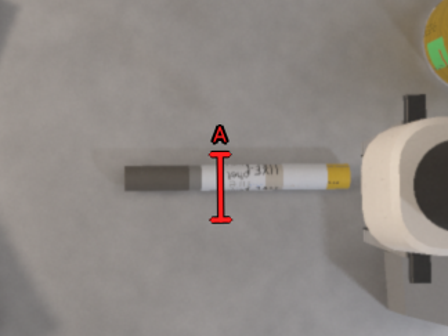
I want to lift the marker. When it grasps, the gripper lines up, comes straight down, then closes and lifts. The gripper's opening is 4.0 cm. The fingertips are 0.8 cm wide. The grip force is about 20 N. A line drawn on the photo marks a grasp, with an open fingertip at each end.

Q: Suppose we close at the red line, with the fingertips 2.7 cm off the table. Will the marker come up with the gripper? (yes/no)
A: no
